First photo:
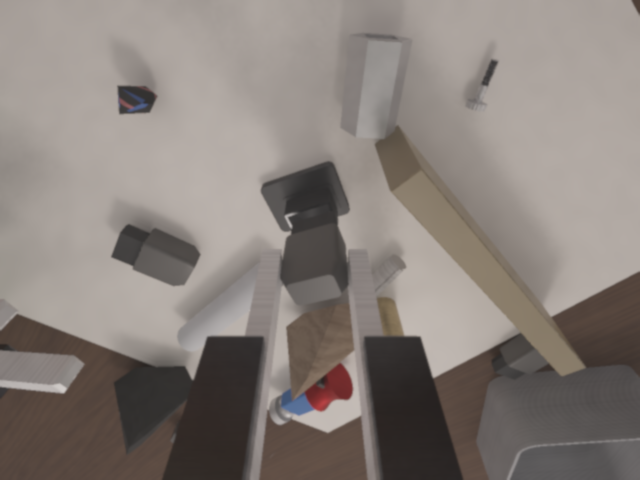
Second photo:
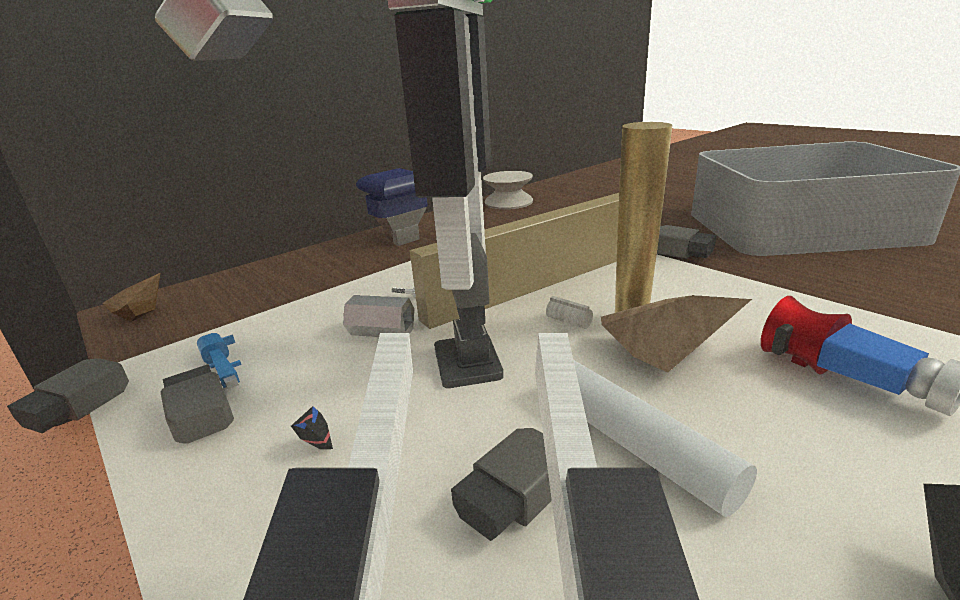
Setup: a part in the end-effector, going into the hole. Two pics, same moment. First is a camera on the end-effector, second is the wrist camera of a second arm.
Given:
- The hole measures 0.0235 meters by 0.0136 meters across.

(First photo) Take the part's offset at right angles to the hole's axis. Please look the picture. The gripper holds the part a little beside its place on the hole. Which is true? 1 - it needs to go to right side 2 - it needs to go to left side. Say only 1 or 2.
2
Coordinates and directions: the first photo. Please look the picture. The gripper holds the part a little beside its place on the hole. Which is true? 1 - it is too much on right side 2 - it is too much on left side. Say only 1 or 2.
1
